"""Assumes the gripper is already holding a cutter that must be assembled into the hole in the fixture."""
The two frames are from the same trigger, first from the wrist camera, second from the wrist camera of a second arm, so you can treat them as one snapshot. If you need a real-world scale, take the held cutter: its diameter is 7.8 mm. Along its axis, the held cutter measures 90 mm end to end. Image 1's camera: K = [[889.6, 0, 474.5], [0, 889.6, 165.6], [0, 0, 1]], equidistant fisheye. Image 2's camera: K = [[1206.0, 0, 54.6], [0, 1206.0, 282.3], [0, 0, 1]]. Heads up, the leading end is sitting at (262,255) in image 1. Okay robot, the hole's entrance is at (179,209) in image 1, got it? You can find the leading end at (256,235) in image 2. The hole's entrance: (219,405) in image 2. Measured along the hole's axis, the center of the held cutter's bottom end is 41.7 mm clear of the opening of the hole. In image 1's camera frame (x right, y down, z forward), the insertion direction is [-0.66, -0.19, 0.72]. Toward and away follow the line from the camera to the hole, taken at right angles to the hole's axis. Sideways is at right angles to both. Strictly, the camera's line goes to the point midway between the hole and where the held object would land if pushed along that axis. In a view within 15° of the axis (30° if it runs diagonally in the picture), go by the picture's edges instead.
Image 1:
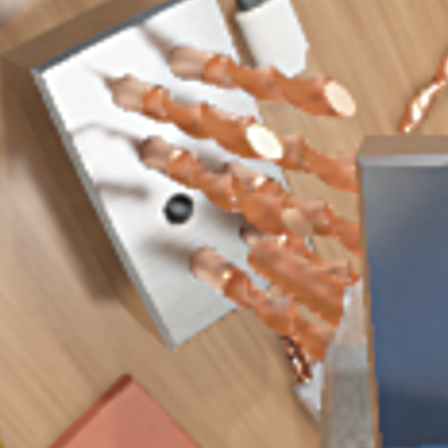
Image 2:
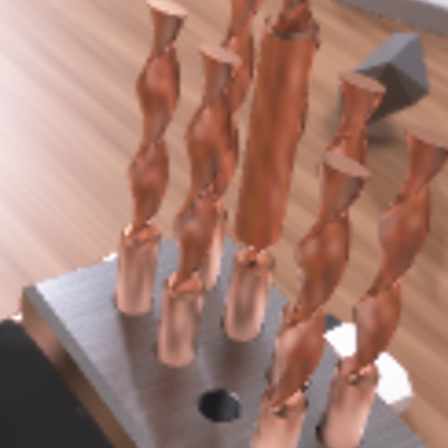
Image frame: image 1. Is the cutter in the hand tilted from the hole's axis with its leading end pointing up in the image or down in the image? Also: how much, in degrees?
2 degrees up
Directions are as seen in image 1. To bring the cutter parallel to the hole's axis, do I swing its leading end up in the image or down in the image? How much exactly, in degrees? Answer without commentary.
2 degrees down
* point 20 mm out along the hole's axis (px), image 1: (214,230)
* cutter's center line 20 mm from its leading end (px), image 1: (311,286)
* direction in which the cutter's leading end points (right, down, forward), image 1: [-0.64, -0.21, 0.74]
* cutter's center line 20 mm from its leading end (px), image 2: (272,137)
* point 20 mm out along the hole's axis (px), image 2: (234,330)
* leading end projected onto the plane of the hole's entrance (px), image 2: (222,403)
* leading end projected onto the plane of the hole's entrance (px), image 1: (181,207)
